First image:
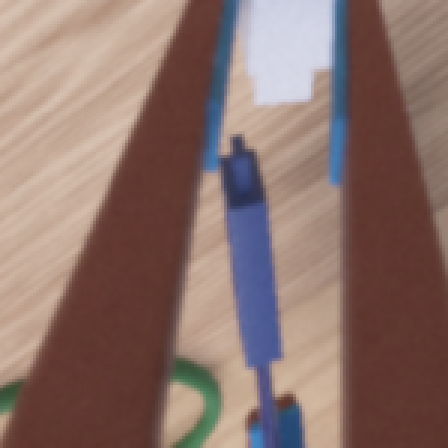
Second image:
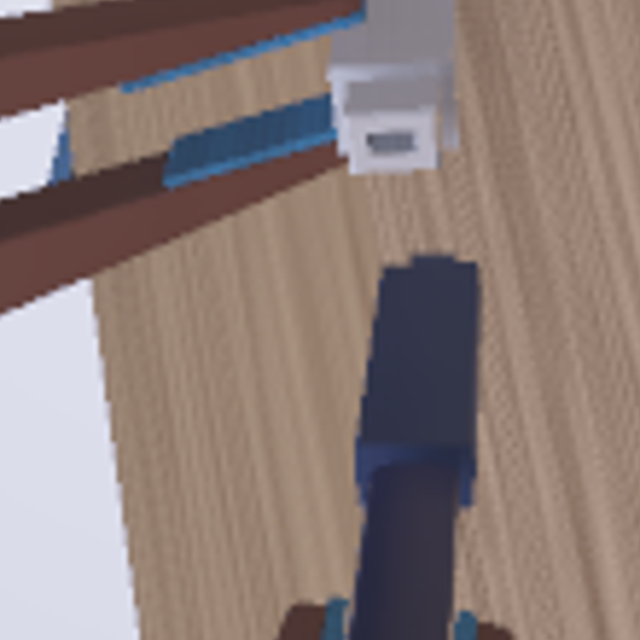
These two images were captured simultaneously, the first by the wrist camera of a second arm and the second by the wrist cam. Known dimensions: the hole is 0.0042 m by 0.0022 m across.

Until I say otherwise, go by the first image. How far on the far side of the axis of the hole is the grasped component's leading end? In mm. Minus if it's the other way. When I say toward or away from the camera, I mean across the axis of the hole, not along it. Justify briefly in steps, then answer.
The first image: tip at [238, 146], hole at [276, 76]
The second image: tip at [434, 261], hole at [392, 143]
Let g be the gap along the axis, d the offset away from the first image's camera, and s the offset to the right in the first image
s ≈ -3.9 mm
In the first image it looks 8.0 mm out along the axis: 0.73 g - 0.69 d - 0.01 s = 8.0
In the second image it looks 4.0 mm across the axis (right is positive): 0.93 d - 0.36 s = 4.0
Solving: g = 13.5 mm, d = 2.8 mm
Final answer: 2.8
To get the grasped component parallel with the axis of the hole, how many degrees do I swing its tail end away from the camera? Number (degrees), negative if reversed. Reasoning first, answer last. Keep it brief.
Tip at [238, 146]
30 mm back along its center line: [258, 329]
If it were straight, that would be at [226, 330]
The difference has a component of 2.1 px farther from the camera
At about 7.76 px/mm, that's 2.1 / 7.76 = 0.3 mm
Its tail end leans asin(0.3 / 30) = 1° that way, so its tip points closer to the camera
Final answer: -1
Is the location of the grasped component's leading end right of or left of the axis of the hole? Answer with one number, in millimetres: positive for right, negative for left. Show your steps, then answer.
Tip at [238, 146], hole at [276, 76]
Gap along the axis ≈ 13.6 mm
Pushed straight in, it lands at [244, 55]
Its miss has a component of 32.9 px left
Scale that way ≈ 8.41 px/mm
Offset = 32.9 / 8.41 = 3.9 mm
Final answer: -3.9
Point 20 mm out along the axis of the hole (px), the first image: [265, 210]
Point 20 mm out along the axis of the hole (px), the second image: [385, 278]
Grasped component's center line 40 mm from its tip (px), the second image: [406, 558]
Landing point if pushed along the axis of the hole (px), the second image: [436, 171]
